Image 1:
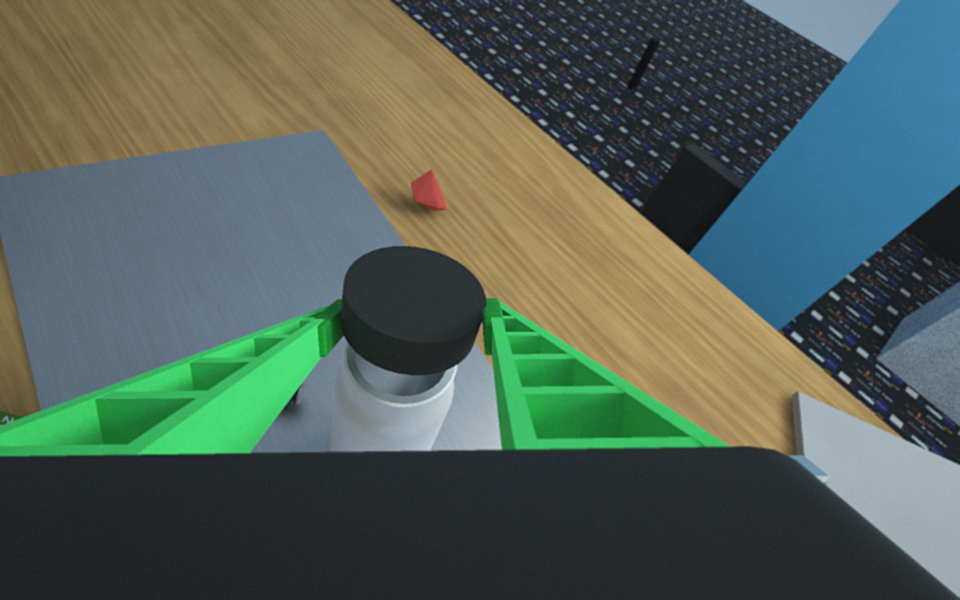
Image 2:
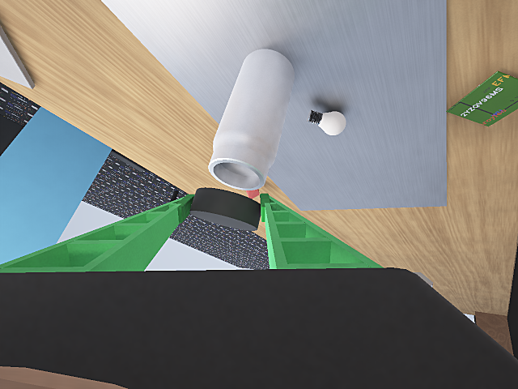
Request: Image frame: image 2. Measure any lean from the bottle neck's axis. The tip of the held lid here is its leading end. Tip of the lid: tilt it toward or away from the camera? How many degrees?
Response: Away, 9°
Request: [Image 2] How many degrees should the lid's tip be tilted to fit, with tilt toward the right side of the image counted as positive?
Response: 2°
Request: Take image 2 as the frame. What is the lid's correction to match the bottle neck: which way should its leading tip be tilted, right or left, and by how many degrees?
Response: Right, 2 degrees
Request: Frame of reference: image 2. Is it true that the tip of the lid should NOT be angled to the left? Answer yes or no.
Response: yes
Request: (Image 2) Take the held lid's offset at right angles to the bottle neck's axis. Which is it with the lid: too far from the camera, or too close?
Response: Too far from the camera, 2 mm.
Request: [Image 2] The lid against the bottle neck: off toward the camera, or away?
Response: away
